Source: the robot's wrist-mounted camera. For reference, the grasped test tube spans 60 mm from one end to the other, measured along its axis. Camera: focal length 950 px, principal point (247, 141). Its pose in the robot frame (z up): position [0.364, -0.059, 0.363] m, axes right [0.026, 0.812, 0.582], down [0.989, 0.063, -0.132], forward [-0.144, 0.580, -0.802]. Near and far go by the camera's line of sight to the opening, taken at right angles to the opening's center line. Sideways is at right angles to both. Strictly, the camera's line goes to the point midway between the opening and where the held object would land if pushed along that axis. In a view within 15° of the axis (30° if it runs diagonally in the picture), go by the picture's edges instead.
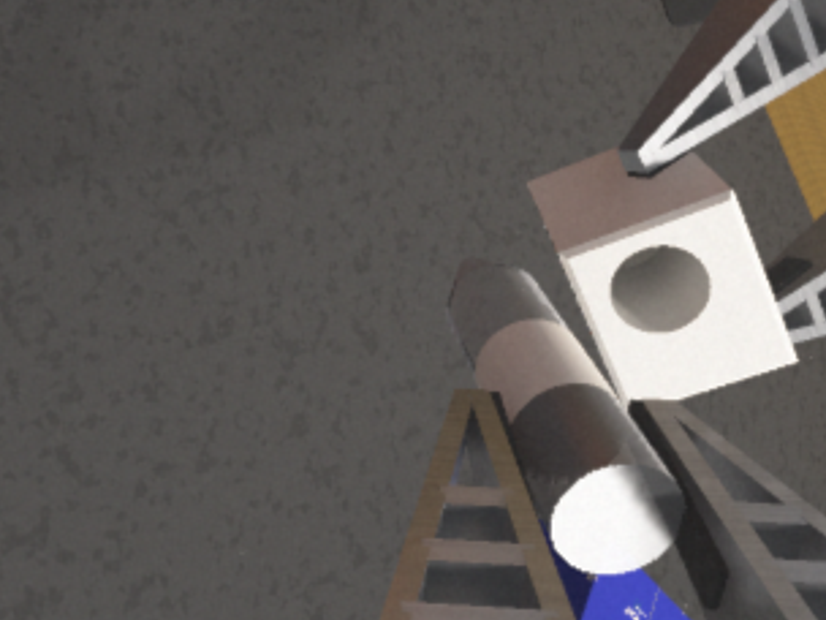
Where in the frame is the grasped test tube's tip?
(470, 266)
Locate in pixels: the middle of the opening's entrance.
(659, 290)
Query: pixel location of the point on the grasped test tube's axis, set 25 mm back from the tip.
(517, 347)
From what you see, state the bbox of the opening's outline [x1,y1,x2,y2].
[609, 245, 711, 333]
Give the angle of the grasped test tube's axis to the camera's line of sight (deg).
32
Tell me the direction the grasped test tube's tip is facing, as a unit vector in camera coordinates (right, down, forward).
[-0.05, -0.34, 0.94]
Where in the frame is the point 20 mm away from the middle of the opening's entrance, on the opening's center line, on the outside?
(697, 348)
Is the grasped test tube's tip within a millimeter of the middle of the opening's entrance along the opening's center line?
Yes
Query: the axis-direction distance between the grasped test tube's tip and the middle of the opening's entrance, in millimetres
0.5
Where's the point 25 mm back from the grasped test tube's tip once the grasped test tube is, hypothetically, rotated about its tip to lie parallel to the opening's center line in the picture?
(485, 337)
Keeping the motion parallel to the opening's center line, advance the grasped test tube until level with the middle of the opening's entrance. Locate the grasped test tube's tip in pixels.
(469, 265)
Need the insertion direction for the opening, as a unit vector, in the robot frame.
[-0.41, 0.64, -0.65]
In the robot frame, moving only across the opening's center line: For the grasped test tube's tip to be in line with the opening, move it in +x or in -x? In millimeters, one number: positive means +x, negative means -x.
4.9
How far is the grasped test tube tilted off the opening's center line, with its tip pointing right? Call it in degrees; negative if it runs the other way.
-8
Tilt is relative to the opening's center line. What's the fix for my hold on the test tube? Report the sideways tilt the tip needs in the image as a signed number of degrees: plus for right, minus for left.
8°
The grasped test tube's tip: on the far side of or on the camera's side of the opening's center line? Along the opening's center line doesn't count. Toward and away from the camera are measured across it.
Camera's side
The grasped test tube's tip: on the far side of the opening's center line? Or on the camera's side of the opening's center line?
Camera's side
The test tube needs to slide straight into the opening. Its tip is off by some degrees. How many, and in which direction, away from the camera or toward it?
8 degrees, toward the camera.
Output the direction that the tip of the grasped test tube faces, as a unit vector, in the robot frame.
[-0.47, 0.48, -0.74]
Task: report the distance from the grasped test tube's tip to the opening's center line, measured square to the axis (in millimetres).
31.2
